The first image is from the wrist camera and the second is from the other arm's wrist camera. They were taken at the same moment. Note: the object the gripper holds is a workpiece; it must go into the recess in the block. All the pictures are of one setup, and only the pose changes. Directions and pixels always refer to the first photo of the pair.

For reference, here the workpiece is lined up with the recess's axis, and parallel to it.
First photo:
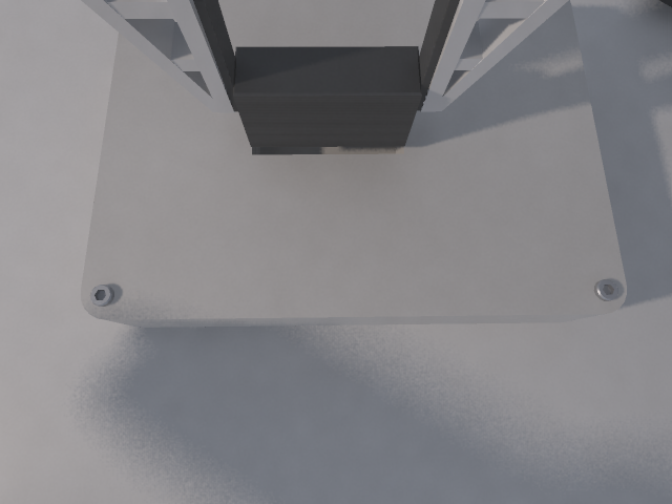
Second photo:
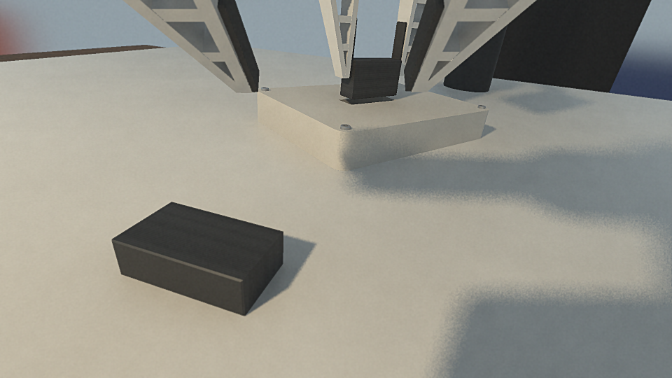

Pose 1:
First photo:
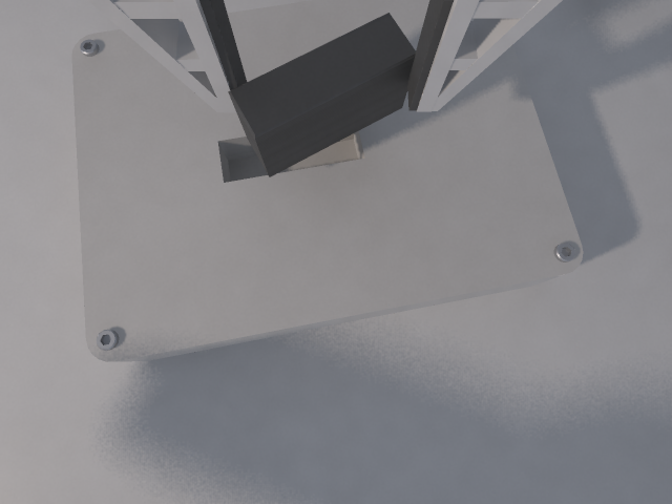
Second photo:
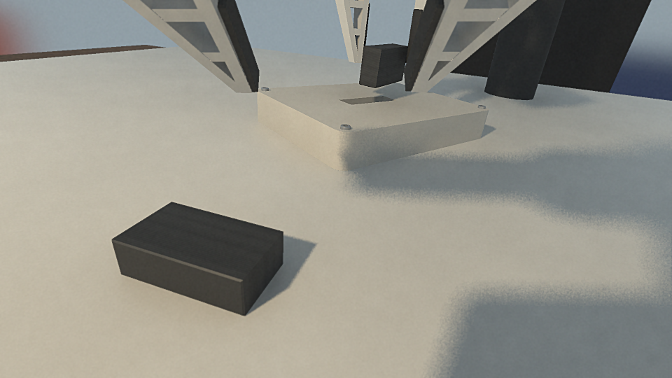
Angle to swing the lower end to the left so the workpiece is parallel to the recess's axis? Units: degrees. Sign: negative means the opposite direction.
0
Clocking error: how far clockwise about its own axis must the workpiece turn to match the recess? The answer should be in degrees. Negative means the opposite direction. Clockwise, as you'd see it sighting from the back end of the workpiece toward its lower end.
19
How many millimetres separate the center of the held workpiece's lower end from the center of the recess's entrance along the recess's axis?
10.6 mm

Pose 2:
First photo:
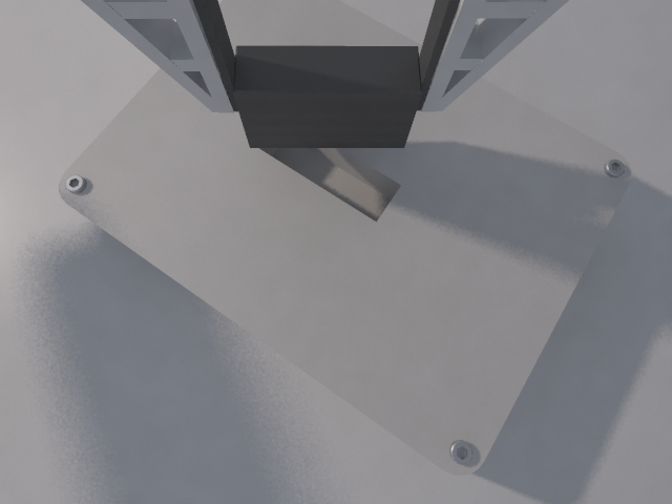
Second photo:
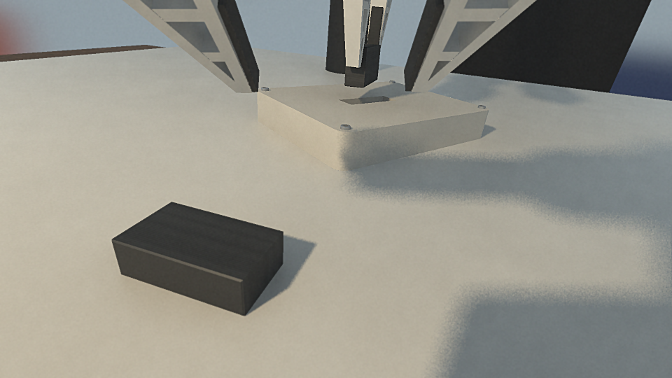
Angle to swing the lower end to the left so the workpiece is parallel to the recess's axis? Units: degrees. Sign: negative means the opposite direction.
-1
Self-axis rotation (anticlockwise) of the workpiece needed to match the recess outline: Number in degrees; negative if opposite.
-35
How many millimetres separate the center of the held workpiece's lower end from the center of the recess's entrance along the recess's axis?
10.1 mm
